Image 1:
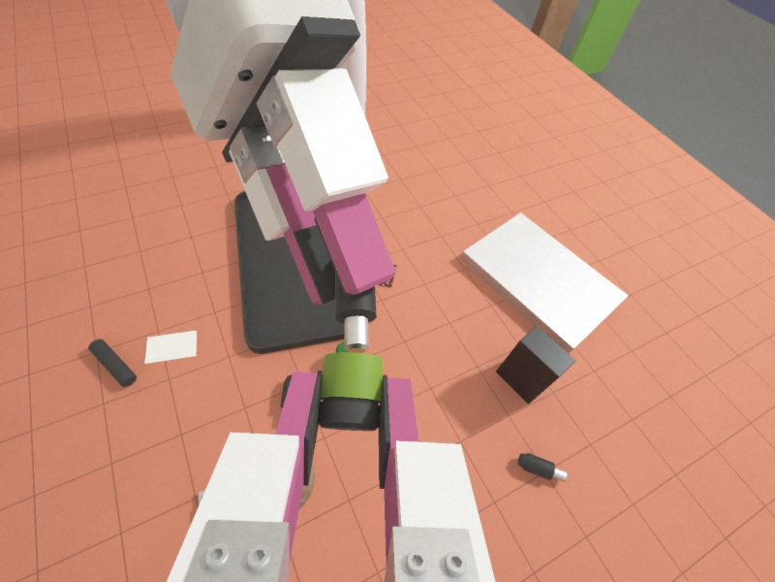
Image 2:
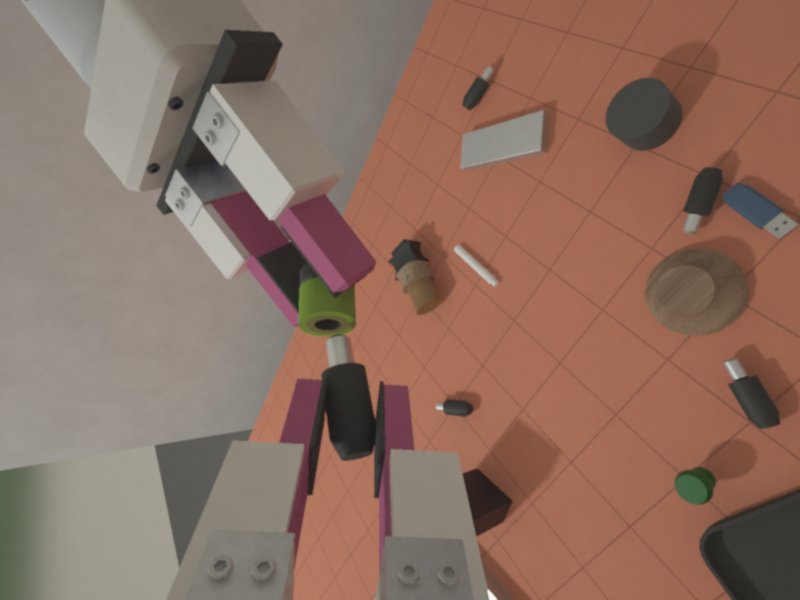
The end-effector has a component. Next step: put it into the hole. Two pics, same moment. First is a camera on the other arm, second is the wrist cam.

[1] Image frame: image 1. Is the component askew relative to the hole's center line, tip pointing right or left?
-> Right
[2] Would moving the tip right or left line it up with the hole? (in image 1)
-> Left
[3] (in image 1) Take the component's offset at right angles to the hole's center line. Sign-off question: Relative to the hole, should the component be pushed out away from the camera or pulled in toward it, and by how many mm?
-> In toward the camera, 5 mm
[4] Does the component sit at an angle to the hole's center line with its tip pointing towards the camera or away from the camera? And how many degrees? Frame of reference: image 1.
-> 5 deg towards
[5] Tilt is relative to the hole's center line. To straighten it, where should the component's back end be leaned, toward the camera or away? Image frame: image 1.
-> It should be leaned toward the camera.
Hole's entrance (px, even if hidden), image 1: (353,358)
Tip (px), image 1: (356,351)
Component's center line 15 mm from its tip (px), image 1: (356,314)
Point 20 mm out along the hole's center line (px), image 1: (357,307)
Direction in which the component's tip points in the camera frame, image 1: [0.06, 0.90, -0.44]
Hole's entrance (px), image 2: (327,324)
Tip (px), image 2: (338,338)
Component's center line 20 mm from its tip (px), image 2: (345,387)
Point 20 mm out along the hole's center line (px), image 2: (327,375)
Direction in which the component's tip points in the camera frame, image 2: [-0.21, -0.85, 0.49]
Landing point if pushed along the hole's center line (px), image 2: (337,328)
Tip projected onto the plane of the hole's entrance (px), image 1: (356,361)
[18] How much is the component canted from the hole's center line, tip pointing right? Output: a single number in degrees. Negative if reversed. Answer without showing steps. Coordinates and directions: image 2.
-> -7
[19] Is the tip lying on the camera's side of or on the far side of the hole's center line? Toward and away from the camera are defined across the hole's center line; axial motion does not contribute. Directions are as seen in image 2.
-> Far side
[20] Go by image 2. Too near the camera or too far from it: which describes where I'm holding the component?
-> Too far from it.
